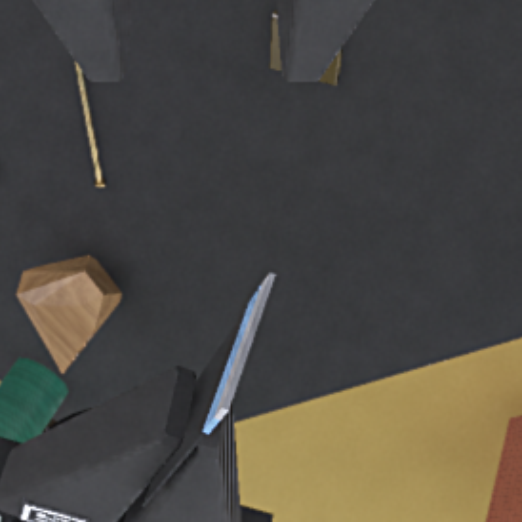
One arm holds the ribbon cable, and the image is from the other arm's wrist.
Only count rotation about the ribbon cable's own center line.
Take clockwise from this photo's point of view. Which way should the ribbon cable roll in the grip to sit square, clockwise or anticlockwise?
anticlockwise
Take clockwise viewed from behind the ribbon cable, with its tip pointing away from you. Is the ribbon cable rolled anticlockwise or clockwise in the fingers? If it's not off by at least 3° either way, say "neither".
anticlockwise
